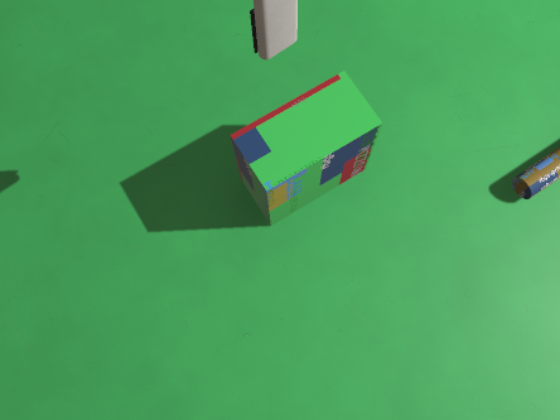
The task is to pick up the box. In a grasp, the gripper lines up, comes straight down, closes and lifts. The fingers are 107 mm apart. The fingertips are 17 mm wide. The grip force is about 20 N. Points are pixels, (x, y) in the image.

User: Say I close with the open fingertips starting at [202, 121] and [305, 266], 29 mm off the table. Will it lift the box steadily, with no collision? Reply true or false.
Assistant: true
